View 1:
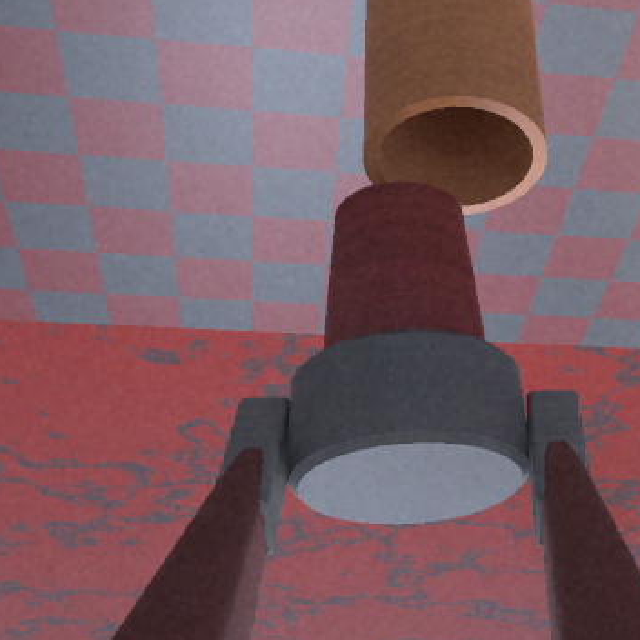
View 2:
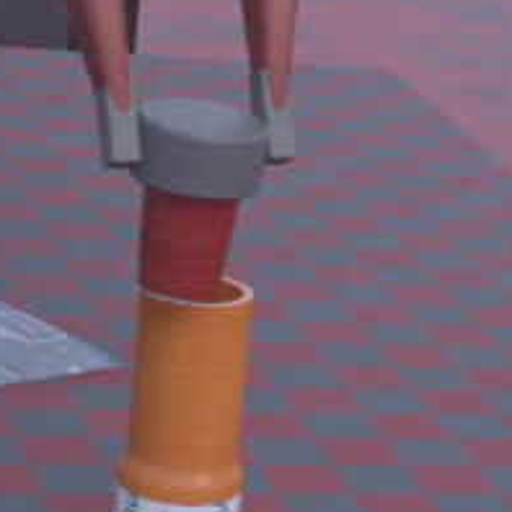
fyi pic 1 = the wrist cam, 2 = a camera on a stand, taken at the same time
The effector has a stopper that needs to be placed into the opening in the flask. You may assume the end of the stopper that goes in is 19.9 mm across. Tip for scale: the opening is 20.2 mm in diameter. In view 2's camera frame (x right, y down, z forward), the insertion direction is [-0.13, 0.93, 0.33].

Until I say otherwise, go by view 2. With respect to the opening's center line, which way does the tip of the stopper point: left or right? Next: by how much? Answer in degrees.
left, 3 degrees
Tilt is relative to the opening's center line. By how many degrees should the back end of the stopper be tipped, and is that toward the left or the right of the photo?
3°, toward the left.
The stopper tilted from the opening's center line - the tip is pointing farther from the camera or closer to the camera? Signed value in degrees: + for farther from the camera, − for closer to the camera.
2
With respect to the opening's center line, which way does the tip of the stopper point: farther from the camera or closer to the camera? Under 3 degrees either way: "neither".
neither
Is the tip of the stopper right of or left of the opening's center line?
left
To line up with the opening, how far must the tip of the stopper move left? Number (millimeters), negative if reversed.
-4.1
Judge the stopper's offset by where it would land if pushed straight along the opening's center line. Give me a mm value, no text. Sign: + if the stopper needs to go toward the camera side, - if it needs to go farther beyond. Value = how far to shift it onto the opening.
-10.2
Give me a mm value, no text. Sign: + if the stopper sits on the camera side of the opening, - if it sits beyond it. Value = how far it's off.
10.2
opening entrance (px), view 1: (455, 159)
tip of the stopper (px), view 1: (399, 218)
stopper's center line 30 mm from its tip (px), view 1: (408, 428)
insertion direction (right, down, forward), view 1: [-0.05, -0.80, 0.60]
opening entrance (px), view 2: (197, 288)
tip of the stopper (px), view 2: (177, 286)
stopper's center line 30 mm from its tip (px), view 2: (198, 150)
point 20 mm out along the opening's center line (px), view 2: (205, 199)
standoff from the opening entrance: 3.3 mm
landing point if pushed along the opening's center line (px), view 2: (176, 301)
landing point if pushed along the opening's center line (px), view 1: (399, 198)
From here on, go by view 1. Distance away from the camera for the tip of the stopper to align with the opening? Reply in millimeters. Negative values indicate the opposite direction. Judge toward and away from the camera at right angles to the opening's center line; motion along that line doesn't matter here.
-8.0
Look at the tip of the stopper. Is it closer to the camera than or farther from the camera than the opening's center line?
farther
